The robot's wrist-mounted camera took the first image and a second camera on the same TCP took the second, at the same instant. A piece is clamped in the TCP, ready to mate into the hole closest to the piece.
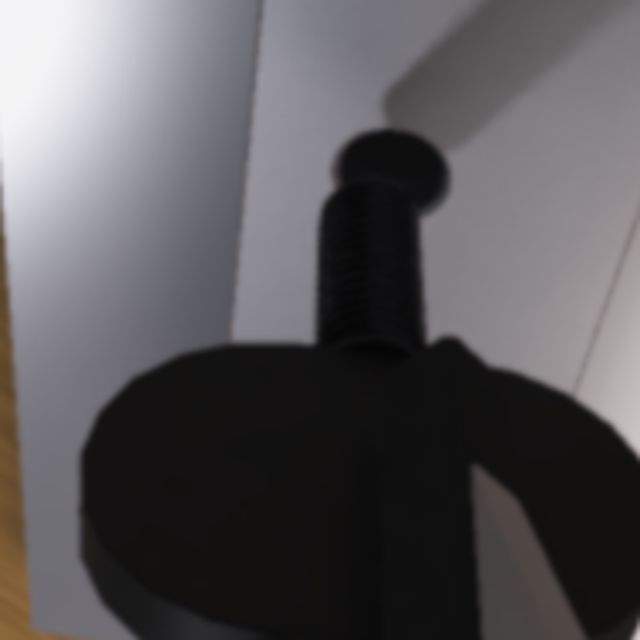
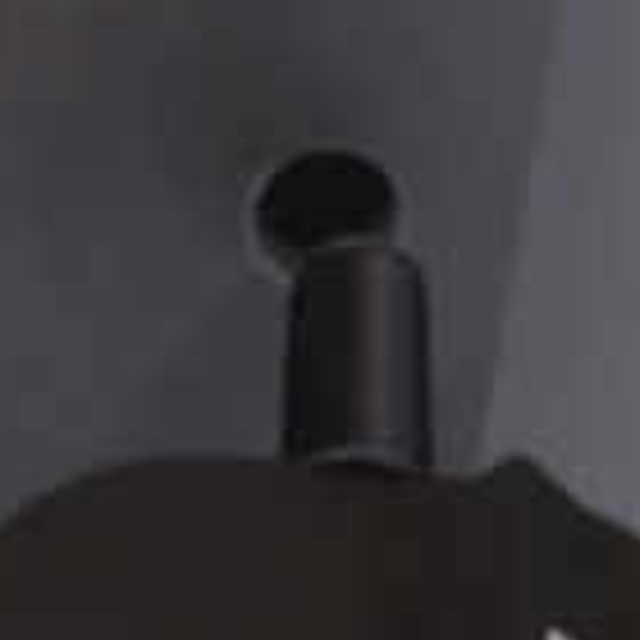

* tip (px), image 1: (368, 218)
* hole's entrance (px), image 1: (391, 176)
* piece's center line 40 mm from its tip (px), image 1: (373, 517)
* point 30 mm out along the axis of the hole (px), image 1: (351, 395)
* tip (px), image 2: (358, 291)
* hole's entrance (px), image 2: (328, 221)
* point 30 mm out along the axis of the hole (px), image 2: (381, 429)
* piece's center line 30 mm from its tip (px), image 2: (354, 575)
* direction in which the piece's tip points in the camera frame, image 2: [0.00, -0.64, 0.77]
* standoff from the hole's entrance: 8.4 mm
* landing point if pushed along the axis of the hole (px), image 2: (345, 239)
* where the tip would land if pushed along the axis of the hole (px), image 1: (379, 163)
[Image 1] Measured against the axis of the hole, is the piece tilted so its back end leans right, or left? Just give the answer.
right
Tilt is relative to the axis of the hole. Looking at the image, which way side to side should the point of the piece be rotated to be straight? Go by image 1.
Right
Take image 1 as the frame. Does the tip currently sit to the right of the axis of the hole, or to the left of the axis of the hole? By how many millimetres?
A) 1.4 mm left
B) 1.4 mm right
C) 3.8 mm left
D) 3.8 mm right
A
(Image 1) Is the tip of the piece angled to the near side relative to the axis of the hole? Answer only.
no
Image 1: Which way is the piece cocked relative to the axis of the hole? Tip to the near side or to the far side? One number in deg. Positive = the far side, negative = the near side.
7.8
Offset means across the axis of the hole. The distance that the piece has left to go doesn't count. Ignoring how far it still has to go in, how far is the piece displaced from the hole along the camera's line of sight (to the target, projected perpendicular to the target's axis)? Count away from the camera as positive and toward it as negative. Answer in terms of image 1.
-1.4 mm
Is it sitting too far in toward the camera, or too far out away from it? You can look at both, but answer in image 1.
Too far in toward the camera
